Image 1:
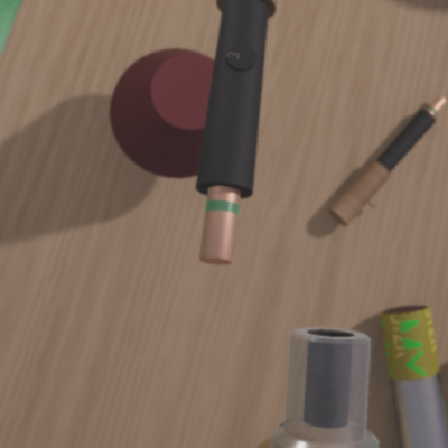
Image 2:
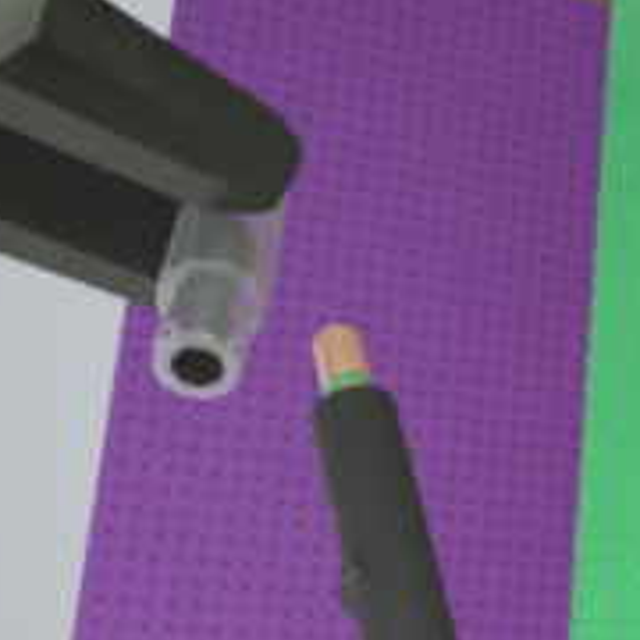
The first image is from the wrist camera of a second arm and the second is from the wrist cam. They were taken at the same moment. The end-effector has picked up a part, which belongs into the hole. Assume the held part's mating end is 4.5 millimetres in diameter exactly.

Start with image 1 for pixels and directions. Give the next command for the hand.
Tilt the part's rear end 14° toward the viewer, pivoting on its tip. Shift the part 15 mm to the right and 10 mm toward the viewer. Then guide it straight in.
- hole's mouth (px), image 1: [330, 333]
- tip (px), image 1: [216, 261]
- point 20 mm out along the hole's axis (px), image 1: [340, 164]
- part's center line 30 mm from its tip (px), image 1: [239, 62]
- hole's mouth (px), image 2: [197, 367]
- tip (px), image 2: [336, 340]
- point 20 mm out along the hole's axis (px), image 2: [165, 504]
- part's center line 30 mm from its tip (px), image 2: [398, 595]
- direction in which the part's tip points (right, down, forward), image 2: [-0.30, -0.74, 0.61]
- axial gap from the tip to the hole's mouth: 7 mm
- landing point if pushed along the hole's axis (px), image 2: [340, 299]
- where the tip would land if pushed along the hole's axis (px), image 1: [211, 314]
